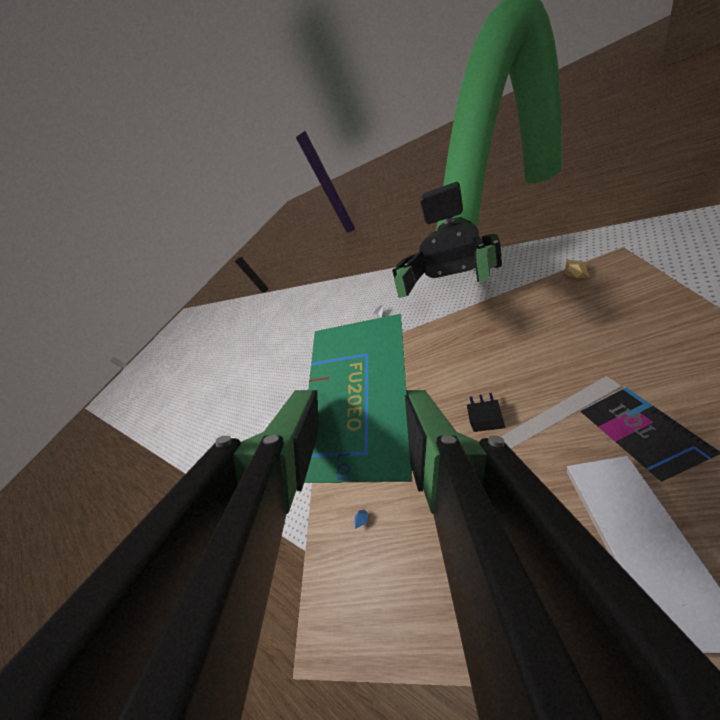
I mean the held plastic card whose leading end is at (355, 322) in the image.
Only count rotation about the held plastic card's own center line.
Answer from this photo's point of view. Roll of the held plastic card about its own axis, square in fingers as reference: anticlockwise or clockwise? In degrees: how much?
Anticlockwise, 20.2°

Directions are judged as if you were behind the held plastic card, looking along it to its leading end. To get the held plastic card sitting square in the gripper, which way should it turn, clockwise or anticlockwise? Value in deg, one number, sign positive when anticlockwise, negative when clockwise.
-20.2
